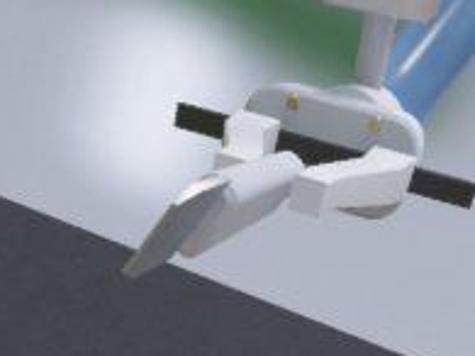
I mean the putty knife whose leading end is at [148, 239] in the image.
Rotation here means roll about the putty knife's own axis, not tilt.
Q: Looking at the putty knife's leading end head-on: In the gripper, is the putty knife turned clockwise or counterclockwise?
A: clockwise
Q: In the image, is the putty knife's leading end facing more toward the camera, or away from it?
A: toward
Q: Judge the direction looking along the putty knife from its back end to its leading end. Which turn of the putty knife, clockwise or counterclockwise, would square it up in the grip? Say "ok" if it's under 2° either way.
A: clockwise
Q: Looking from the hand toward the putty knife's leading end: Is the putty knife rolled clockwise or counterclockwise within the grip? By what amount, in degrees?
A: counterclockwise, 28°
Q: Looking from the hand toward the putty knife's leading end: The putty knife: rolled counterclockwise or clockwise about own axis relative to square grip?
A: counterclockwise
